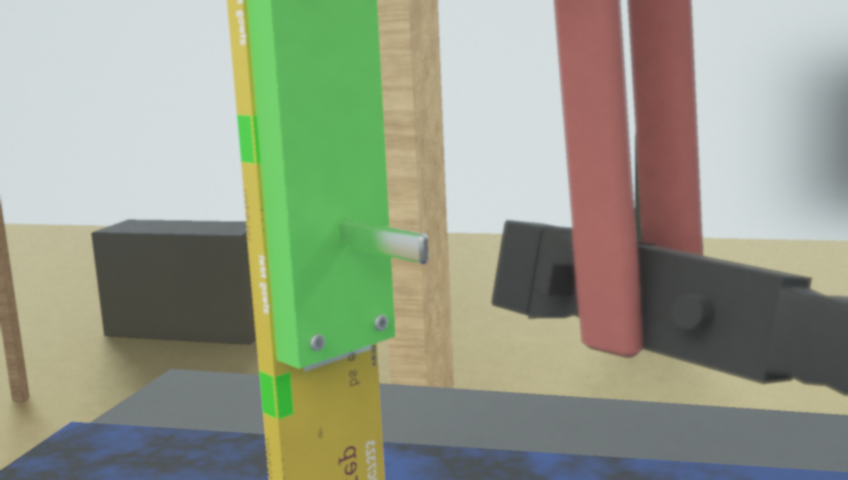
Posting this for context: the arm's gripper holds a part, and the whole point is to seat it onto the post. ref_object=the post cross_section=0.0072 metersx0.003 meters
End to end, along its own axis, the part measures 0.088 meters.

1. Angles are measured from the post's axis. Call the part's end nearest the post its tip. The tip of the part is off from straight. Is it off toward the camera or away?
toward
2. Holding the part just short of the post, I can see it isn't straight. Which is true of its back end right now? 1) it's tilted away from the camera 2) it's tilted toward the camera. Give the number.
1
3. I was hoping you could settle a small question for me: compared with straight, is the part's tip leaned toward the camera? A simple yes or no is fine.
Yes
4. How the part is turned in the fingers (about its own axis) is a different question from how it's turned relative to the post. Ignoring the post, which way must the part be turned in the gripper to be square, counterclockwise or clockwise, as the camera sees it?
It must be turned counterclockwise in the gripper.
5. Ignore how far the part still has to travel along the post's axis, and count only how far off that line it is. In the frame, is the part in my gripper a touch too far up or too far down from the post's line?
up
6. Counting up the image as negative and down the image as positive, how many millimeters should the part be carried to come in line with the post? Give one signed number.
+1.0 mm
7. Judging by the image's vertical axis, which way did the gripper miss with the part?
Up
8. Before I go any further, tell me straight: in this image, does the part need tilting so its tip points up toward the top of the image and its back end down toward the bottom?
No
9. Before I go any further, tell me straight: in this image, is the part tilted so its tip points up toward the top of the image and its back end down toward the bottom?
Yes
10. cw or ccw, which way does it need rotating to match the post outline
ccw
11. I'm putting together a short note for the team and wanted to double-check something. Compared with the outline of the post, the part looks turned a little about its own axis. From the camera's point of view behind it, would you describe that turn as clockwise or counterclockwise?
Clockwise
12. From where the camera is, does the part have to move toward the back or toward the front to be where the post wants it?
back
